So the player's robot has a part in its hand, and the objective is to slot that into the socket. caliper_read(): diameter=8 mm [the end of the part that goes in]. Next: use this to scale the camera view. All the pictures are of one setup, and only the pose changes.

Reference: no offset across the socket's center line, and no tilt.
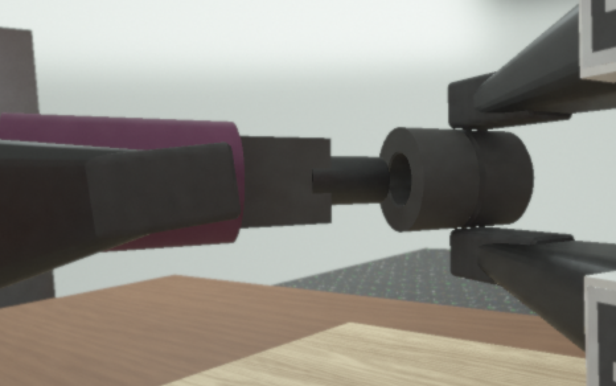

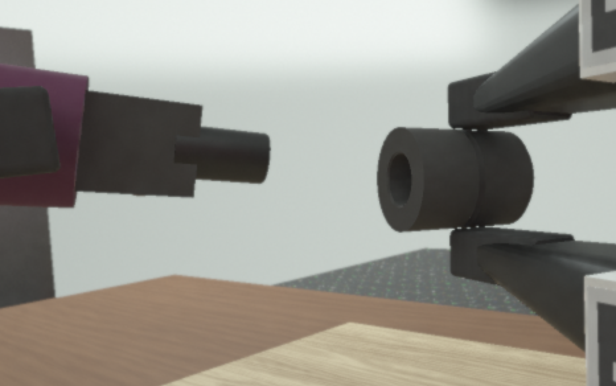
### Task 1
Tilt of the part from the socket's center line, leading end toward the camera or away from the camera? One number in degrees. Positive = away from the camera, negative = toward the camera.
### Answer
-2
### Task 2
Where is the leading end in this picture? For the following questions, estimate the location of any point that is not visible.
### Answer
[264, 158]
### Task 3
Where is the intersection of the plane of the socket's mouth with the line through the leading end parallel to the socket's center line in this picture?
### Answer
[391, 159]
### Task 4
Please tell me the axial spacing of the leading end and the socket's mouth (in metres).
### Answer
0.022

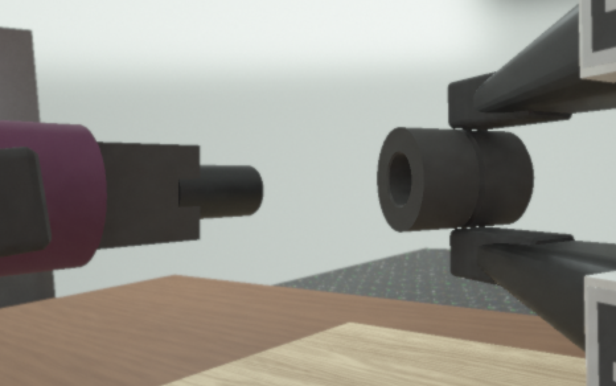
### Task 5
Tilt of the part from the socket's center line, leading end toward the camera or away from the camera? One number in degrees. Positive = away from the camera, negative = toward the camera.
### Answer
+19
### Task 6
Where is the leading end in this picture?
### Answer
[249, 190]
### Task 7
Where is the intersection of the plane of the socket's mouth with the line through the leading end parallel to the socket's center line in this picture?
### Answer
[386, 187]
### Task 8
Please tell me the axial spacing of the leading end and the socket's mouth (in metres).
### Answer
0.024

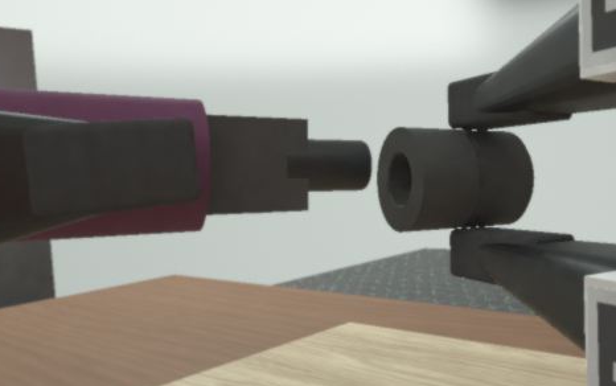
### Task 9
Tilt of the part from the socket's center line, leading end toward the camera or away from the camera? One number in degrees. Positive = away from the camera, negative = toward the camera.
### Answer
0
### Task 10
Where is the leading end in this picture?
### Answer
[362, 165]
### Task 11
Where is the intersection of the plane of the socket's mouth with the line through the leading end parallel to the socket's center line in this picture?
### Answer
[410, 165]
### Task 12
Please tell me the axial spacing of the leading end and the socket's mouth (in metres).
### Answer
0.009
